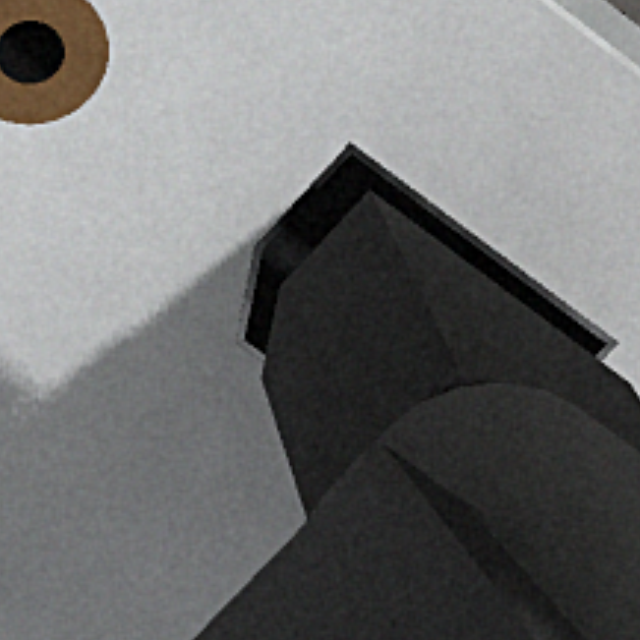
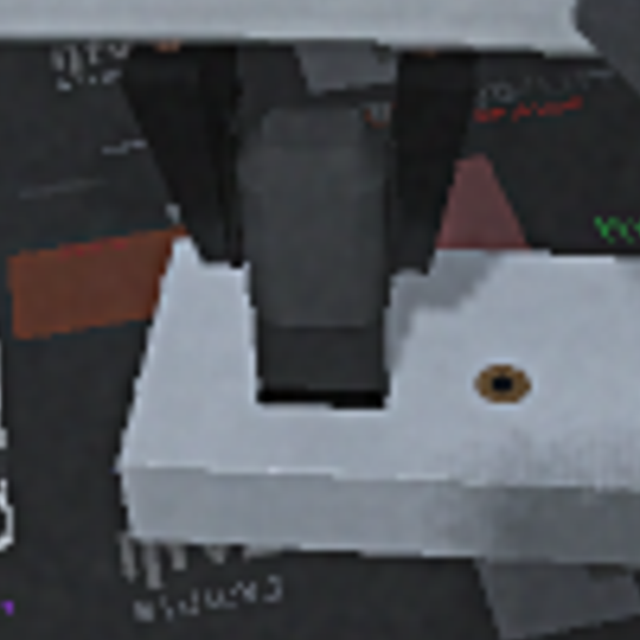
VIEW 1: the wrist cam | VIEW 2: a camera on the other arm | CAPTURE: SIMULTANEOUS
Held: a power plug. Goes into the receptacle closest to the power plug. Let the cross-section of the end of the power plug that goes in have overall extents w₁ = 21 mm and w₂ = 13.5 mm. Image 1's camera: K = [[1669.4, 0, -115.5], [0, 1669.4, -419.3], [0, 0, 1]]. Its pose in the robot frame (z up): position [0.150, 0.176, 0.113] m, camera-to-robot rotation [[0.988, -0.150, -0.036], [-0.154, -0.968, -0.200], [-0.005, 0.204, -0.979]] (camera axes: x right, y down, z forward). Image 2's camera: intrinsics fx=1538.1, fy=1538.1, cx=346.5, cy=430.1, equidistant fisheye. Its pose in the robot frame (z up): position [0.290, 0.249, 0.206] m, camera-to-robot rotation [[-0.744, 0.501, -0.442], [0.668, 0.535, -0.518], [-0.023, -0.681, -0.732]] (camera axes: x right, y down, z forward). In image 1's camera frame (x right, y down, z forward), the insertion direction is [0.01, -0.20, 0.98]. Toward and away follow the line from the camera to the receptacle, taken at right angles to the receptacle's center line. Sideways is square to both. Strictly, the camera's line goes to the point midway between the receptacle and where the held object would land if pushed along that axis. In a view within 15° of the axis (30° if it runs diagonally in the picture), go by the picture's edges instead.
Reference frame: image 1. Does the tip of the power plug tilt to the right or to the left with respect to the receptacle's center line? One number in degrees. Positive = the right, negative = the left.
-0.1
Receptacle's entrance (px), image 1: (406, 327)
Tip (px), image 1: (424, 363)
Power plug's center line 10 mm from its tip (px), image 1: (482, 484)
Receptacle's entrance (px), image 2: (325, 376)
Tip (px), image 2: (324, 361)
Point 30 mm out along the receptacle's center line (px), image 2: (318, 241)
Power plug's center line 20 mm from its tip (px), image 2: (319, 273)
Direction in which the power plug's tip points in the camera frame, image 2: [0.03, 0.68, 0.73]
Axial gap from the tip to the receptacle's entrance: 3.5 mm
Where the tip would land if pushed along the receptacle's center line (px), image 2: (325, 376)
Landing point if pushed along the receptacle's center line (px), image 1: (407, 325)
